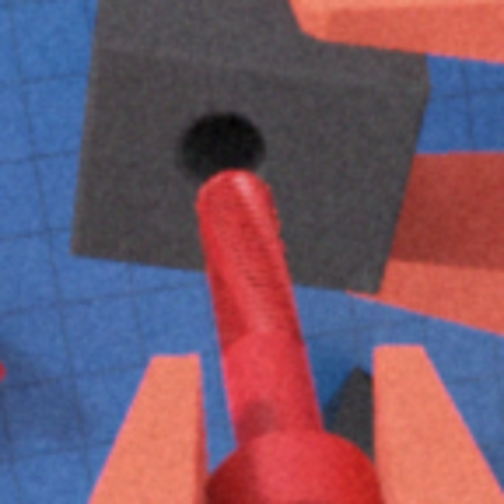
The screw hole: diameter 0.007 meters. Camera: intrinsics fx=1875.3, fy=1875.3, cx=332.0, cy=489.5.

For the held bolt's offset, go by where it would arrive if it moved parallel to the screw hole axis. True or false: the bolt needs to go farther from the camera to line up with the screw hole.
True

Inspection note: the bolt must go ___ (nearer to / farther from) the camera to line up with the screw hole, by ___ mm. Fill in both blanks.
Farther from, 2.3 mm

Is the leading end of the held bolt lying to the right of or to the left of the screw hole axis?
right

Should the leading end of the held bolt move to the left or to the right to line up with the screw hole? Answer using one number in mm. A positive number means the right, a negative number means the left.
-0.9

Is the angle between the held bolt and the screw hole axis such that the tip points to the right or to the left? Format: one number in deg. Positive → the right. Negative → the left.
-5

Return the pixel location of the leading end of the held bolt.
[234, 202]

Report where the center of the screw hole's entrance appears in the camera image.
[223, 154]

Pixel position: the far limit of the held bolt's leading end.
[235, 234]

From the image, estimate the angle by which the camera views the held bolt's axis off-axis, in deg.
33 degrees

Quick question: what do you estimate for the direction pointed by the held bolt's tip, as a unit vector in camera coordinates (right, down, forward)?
[-0.14, -0.65, 0.75]

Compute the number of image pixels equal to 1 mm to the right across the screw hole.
12.2

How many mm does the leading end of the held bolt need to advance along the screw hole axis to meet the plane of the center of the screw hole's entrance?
10.9 mm

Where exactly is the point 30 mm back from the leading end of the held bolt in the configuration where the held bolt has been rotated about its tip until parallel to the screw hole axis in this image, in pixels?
[238, 452]

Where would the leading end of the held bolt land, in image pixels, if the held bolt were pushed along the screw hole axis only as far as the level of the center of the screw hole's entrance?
[233, 129]
